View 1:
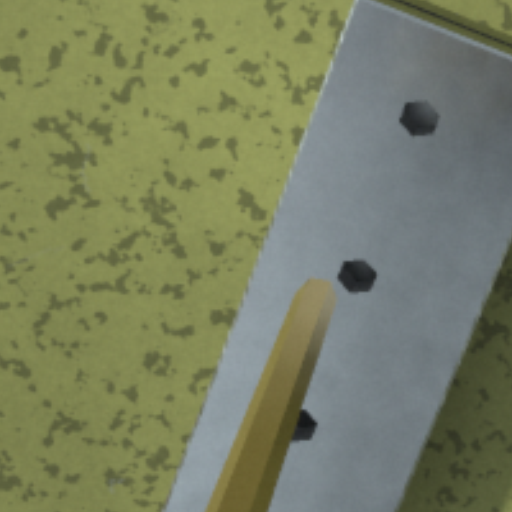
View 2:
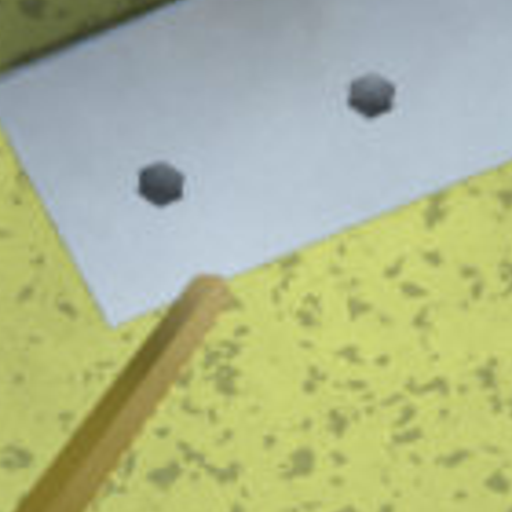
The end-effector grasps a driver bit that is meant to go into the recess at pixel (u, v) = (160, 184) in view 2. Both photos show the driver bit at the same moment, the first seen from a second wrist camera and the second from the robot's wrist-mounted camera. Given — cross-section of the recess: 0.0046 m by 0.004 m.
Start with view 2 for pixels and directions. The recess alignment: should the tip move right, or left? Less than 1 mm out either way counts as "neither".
left
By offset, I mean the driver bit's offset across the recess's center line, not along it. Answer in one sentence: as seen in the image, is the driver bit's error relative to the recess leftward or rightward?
Its error is rightward.
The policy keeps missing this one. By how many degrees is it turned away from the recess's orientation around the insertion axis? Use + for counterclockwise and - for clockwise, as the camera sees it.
-22°
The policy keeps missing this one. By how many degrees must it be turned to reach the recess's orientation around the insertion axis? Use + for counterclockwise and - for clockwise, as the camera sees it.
22°
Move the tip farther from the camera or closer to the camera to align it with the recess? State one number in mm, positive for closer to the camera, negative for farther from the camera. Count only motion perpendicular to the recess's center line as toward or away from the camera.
-4.8
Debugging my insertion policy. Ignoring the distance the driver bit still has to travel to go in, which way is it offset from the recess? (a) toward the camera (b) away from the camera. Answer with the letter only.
a
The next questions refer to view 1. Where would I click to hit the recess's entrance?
(419, 118)
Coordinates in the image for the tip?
(316, 294)
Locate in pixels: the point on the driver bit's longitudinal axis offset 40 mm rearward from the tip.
(243, 493)
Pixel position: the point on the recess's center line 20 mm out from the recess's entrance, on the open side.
(380, 179)
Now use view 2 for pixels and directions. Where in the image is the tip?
(210, 293)
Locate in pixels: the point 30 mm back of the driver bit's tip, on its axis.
(76, 477)
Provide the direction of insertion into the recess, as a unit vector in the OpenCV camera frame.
[-0.09, -0.29, 0.95]
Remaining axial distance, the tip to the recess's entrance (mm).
31.6 mm
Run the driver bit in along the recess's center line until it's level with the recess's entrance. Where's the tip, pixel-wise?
(245, 156)
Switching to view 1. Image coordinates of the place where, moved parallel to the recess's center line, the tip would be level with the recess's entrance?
(389, 178)
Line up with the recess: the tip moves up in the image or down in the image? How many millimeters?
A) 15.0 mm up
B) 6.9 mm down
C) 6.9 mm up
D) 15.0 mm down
C
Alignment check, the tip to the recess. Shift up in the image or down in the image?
up
